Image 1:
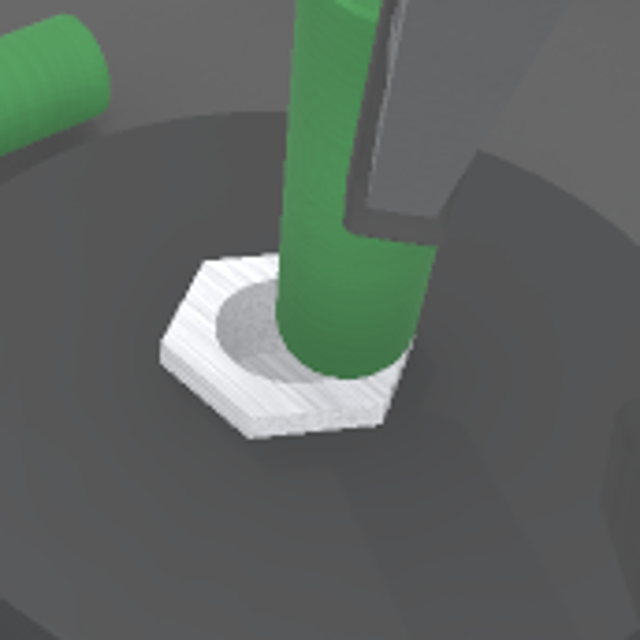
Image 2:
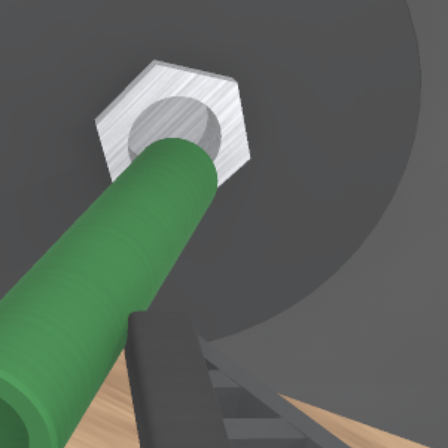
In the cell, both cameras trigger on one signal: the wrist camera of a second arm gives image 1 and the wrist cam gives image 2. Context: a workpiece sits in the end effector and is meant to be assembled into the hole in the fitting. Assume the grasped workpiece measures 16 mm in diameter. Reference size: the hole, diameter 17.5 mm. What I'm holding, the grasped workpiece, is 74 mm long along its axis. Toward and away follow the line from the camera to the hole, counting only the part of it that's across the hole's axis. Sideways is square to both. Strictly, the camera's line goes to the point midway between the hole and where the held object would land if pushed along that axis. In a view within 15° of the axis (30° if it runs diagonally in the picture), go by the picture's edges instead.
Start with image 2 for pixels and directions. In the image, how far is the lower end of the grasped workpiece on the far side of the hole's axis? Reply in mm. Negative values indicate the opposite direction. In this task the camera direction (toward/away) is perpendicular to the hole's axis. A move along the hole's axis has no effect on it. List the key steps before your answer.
Image 2: leading end at [174, 179], hole at [174, 142]
Image 1: leading end at [346, 312], hole at [291, 329]
Let g be the gap along the axis, d the offset away from image 2's camera, and s the offset to the right in image 2
s ≈ -2.8 mm
In image 2 it looks 6.2 mm out along the axis: 0.39 g + 0.92 d + 0.02 s = 6.2
In image 1 it looks 2.6 mm out along the axis: 0.73 g + 0.32 d + 0.6 s = 2.6
Solving: g = 3.5 mm, d = 5.3 mm
Answer: 5.3

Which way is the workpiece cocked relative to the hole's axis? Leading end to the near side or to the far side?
far side

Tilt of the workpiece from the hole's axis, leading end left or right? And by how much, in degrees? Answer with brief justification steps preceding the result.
Leading end at [174, 179]
50 mm back along its center line: [73, 311]
If it were straight, that would be at [243, 336]
The difference has a component of 142.8 px left
At about 7.77 px/mm, that's 142.8 / 7.77 = 18.4 mm
Its tail end leans asin(18.4 / 50) = 22° that way, so its leading end points right
Answer: right, 22°

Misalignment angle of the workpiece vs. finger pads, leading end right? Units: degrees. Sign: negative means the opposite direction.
25

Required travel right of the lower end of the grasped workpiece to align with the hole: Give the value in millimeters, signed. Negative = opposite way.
2.8

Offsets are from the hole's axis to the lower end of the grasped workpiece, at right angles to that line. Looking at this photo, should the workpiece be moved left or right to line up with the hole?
It should be moved right.

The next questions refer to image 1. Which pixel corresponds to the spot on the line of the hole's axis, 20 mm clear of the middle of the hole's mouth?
[307, 193]

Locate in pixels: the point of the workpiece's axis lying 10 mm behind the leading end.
[351, 277]

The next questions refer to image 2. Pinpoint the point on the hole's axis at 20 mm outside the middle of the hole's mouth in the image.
[195, 185]

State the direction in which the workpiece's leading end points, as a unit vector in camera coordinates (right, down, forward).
[0.40, -0.45, 0.80]

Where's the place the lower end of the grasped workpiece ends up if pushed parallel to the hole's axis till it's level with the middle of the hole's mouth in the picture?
[171, 171]

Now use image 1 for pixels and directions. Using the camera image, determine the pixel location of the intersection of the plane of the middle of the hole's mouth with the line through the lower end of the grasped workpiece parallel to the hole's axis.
[342, 335]

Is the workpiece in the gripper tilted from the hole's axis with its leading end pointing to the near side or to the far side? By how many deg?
far side, 25°

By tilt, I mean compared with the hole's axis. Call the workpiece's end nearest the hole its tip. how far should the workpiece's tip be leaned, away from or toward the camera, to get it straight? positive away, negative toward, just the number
-25°
